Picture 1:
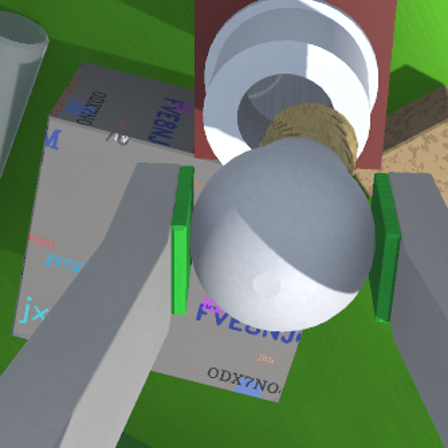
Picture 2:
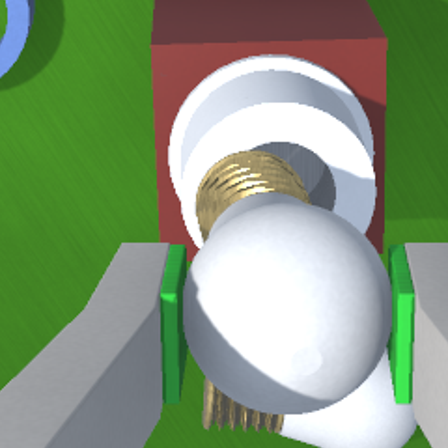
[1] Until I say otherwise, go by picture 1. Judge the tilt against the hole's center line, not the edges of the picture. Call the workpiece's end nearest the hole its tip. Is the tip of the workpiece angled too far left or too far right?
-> Too far right
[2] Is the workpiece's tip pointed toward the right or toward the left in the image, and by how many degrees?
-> Toward the right, 6°
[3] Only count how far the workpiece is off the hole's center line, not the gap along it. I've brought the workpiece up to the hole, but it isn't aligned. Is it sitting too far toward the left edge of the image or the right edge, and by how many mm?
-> The right edge, 4.9 mm
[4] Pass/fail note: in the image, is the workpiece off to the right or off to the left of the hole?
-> Off to the right
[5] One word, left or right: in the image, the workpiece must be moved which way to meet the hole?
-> left
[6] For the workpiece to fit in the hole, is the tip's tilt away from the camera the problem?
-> Yes
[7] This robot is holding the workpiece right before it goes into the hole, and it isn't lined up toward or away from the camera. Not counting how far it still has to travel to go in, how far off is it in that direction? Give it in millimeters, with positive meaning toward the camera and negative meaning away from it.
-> -1.7 mm
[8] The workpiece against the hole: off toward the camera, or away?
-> away
